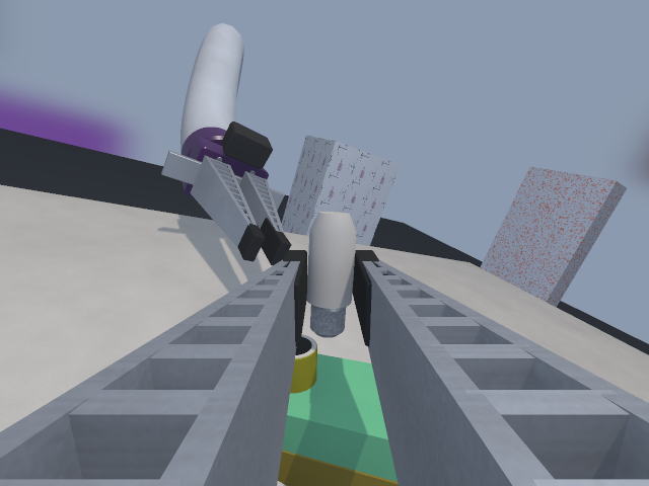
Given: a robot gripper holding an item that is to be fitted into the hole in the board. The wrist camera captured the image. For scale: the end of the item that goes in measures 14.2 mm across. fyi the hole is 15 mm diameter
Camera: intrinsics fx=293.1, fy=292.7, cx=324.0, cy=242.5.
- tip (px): (326, 331)
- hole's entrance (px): (294, 345)
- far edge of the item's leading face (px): (326, 326)
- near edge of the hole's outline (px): (292, 355)
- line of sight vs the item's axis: 63°
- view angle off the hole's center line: 59°
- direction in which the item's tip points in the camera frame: [-0.06, 0.98, 0.18]
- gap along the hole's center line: 6.3 mm
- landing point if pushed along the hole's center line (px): (326, 345)

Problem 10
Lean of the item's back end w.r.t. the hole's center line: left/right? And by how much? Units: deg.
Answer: right, 2°

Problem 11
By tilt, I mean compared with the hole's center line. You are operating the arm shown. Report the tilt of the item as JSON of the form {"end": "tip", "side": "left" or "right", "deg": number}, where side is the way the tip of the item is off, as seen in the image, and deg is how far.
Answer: {"end": "tip", "side": "left", "deg": 2}

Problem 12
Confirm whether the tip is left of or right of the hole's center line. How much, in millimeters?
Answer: right, 13.5 mm

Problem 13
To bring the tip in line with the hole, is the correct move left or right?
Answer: left

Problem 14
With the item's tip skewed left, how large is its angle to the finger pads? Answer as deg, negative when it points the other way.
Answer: +3
